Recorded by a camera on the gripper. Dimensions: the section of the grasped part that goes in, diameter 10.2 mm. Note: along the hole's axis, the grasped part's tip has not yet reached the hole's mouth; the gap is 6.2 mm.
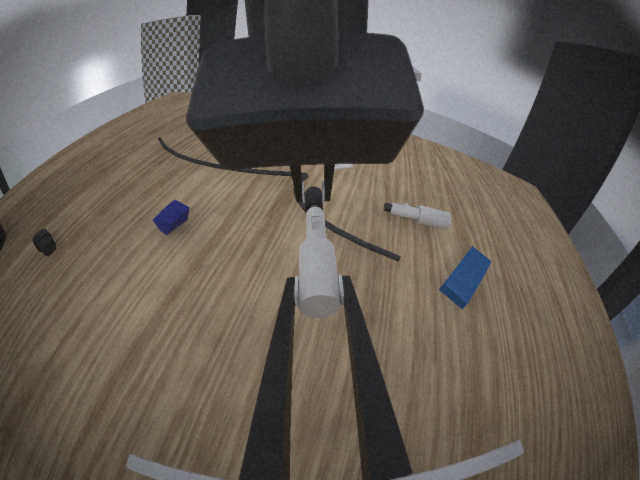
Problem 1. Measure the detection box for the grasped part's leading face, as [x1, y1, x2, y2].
[308, 204, 321, 215]
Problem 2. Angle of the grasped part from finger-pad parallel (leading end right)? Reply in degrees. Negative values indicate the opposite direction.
-1
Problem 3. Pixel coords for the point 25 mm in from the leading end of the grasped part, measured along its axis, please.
(316, 232)
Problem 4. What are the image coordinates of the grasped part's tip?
(314, 210)
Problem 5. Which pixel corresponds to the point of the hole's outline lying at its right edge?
(320, 210)
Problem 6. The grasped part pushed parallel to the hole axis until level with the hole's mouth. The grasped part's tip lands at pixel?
(314, 205)
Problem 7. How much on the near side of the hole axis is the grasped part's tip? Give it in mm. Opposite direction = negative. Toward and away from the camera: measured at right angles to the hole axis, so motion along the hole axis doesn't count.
4.7
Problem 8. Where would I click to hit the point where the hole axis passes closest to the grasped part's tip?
(313, 215)
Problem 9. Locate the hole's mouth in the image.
(313, 210)
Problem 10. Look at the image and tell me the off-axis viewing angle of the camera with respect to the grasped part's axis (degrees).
36
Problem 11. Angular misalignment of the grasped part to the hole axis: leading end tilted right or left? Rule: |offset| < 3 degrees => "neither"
neither
